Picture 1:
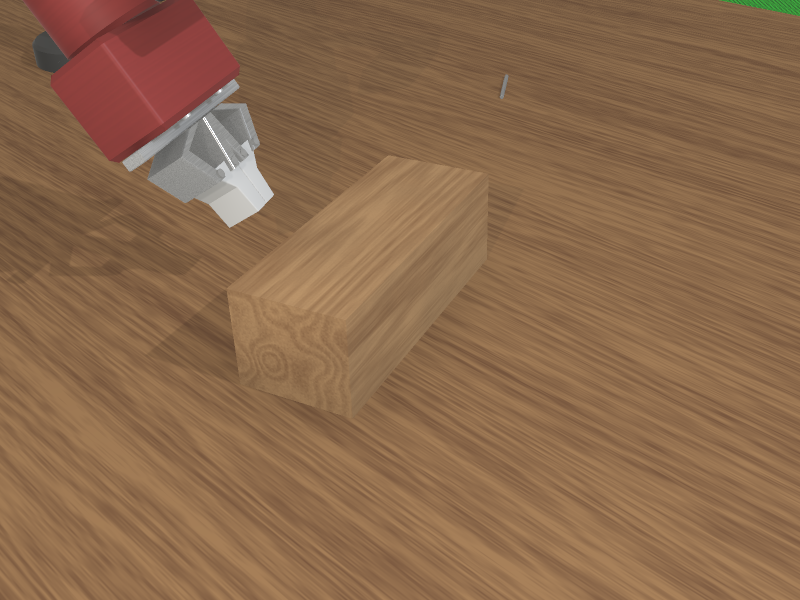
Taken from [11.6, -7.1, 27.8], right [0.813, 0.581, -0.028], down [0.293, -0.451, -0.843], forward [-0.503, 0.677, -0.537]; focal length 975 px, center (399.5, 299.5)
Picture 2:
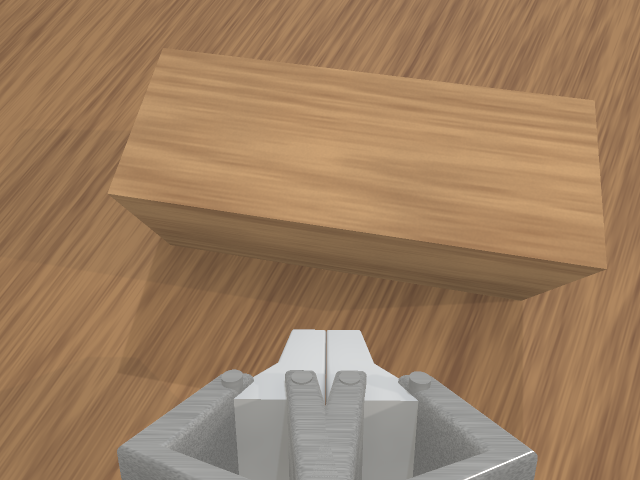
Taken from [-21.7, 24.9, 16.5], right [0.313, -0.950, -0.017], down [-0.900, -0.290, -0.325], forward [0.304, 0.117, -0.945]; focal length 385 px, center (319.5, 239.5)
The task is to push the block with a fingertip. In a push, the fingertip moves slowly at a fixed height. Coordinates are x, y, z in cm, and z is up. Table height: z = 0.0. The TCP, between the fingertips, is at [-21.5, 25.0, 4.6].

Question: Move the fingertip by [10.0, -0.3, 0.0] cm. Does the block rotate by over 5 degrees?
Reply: Yes.
